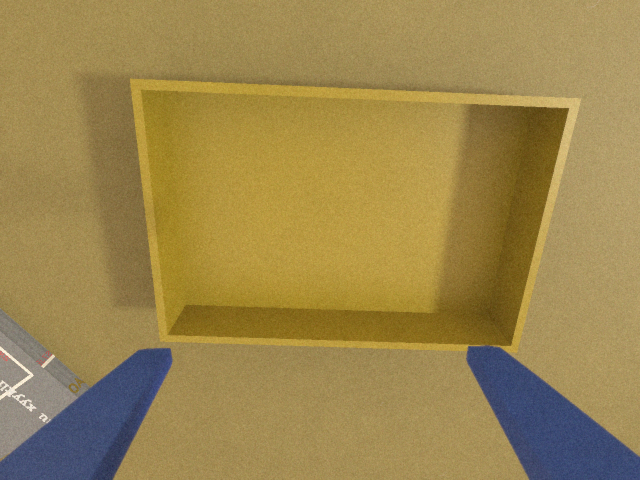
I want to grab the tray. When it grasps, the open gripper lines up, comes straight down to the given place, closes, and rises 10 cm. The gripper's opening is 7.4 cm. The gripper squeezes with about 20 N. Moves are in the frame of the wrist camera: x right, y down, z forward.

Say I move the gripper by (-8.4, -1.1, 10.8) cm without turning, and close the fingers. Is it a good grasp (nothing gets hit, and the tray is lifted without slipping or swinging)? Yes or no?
Yes

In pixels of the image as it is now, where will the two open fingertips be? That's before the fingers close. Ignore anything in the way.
(86, 274) and (229, 273)
